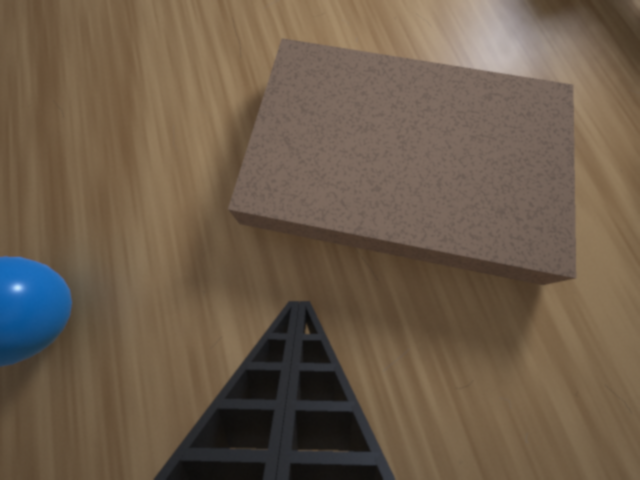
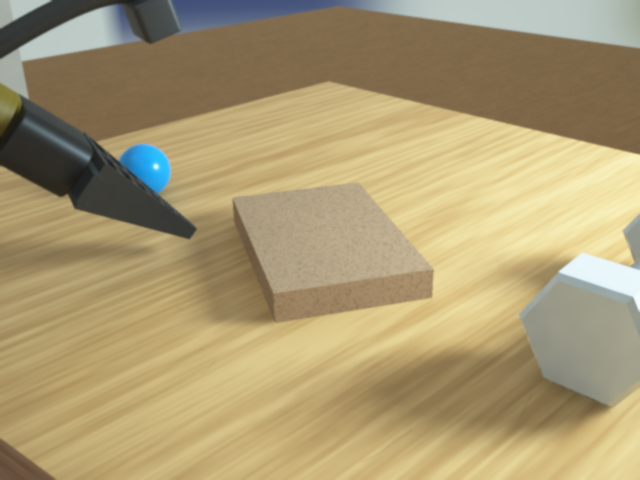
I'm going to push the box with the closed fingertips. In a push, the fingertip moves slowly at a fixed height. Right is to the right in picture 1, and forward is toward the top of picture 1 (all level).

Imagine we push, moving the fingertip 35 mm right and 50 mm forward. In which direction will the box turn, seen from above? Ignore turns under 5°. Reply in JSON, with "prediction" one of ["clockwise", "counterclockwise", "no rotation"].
{"prediction": "no rotation"}
